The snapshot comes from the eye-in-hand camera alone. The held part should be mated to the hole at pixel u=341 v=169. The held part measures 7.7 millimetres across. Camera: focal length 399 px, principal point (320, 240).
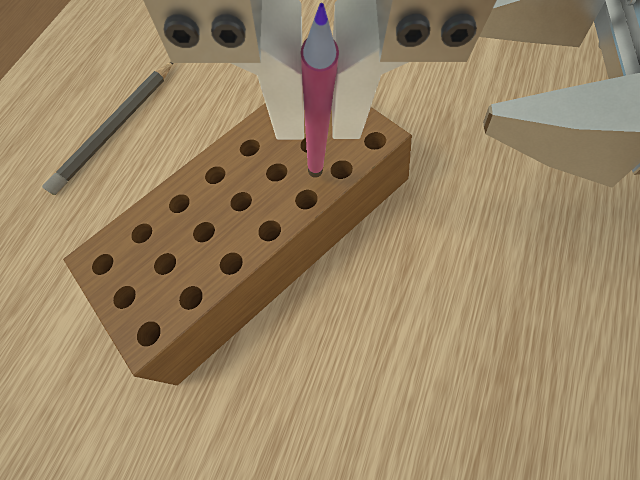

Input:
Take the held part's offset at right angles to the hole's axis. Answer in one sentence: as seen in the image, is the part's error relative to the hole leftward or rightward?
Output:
Its error is leftward.
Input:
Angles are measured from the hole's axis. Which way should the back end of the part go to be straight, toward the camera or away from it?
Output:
Away from the camera, by 26.4°.
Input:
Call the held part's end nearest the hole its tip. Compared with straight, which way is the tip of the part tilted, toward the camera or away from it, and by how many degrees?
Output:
Away from the camera, 26.4°
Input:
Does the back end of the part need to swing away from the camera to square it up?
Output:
Yes
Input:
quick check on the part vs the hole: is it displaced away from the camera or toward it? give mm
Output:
toward the camera, 1.8 mm
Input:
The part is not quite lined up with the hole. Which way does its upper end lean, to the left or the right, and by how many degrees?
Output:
To the right, 4.6°
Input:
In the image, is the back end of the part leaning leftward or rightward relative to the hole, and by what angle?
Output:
Rightward, 4.6°
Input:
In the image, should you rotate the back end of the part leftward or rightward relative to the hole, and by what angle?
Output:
Leftward, 4.6°
